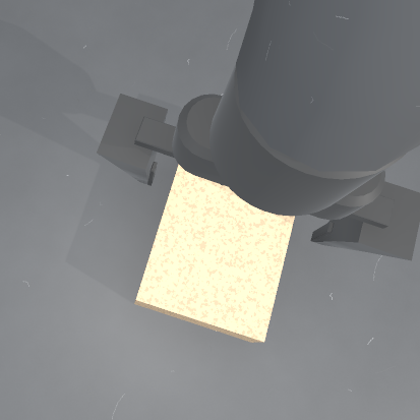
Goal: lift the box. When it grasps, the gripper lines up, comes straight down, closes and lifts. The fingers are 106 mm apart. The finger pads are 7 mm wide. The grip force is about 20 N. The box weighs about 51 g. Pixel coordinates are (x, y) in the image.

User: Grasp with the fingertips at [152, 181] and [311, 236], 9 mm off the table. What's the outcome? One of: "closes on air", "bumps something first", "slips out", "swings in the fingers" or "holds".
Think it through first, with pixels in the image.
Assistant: Way in: clear.
The fingers overlap it by 17 mm from their tips.
Width at the pads: 75 mm
Once gripped, the pads press on it head-on.
Weight: about 51 g
Center of mass: [218, 242], 25 mm horizontally from the middle of where it's gripped
The pads can hold that.
Answer: holds
